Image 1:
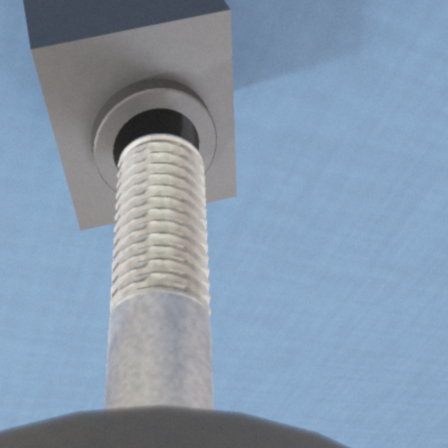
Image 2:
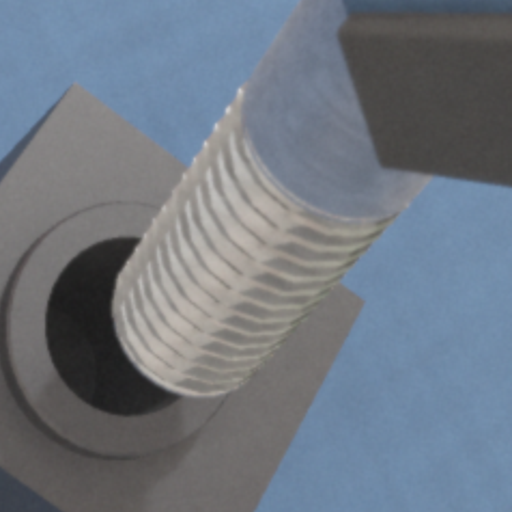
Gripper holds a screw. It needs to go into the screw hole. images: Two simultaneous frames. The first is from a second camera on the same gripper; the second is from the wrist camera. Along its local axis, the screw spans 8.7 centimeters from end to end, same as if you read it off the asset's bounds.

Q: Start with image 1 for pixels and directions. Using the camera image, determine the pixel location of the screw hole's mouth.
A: [156, 149]
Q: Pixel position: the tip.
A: [161, 166]
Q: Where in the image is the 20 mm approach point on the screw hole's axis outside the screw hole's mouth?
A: [174, 197]
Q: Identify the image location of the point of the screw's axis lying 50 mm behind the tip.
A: [159, 354]
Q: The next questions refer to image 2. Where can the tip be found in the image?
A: [190, 318]
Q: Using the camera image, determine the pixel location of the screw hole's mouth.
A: [130, 324]
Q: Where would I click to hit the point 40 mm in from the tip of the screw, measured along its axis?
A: [327, 142]
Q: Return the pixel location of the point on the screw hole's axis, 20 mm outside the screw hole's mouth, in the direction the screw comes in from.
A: [186, 296]
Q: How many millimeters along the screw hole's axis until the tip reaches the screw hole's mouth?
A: 12.2 mm
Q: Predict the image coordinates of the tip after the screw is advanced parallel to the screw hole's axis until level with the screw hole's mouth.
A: [156, 334]
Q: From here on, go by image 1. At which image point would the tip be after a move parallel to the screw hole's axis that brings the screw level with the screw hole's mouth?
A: [150, 138]
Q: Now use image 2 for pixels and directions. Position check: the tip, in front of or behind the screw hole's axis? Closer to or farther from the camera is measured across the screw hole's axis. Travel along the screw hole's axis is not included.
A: behind
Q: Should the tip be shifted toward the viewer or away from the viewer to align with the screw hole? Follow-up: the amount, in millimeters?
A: toward, 2.6 mm
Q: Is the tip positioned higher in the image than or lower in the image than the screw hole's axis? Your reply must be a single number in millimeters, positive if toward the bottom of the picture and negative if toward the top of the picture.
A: 2.4
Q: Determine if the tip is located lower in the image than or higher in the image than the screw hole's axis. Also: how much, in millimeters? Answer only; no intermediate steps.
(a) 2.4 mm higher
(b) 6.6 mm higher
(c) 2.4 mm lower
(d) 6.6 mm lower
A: c
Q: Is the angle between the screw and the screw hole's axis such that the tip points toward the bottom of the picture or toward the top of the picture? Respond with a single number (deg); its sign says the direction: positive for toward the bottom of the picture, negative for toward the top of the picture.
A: 14
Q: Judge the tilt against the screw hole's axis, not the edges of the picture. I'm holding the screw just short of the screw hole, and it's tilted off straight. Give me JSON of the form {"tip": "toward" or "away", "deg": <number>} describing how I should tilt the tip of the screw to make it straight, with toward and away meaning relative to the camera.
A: {"tip": "away", "deg": 6}
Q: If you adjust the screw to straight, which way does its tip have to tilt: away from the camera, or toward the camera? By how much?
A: Away from the camera, 6 degrees
